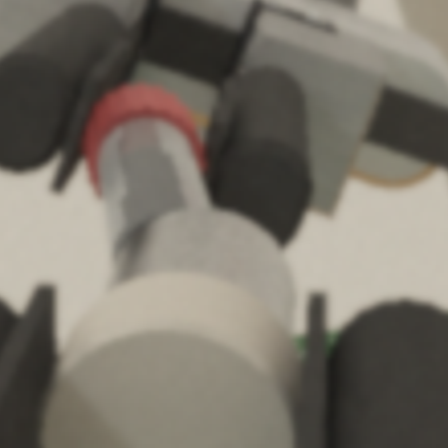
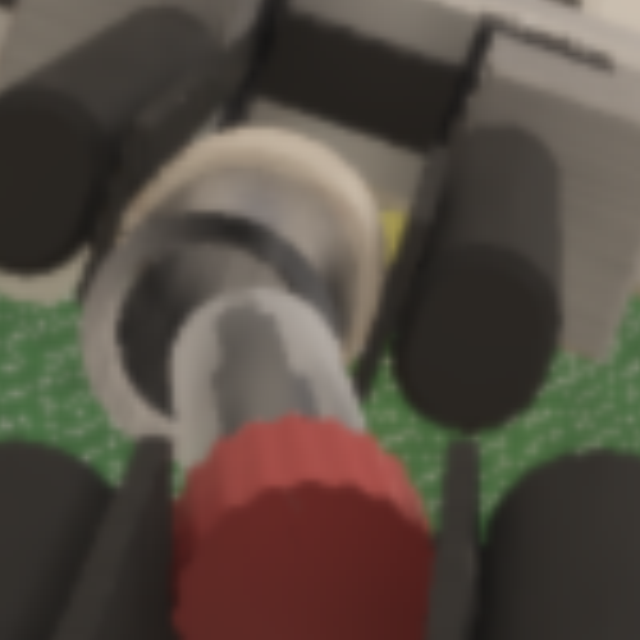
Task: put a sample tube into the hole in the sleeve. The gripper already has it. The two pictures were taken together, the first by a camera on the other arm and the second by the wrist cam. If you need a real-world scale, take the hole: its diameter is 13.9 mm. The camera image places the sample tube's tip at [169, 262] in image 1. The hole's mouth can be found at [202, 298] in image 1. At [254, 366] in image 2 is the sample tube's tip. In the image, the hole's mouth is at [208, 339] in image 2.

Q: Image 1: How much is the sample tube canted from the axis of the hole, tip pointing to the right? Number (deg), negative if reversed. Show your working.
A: Tip at [169, 262]
30 mm back along its center line: [149, 178]
If it were straight, that would be at [194, 179]
The difference has a component of 44.0 px to the left
At about 8.27 px/mm, that's 44.0 / 8.27 = 5.3 mm
Its tail end leans asin(5.3 / 30) = 10° that way, so its tip points to the right
Answer: 10
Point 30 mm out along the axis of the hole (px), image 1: [223, 207]
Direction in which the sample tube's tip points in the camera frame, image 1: [0.10, 0.24, -0.97]
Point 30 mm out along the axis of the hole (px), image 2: [147, 441]
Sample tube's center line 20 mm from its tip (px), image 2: [275, 453]
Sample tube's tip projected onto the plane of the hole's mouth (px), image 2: [265, 344]
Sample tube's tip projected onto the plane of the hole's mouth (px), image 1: [162, 287]
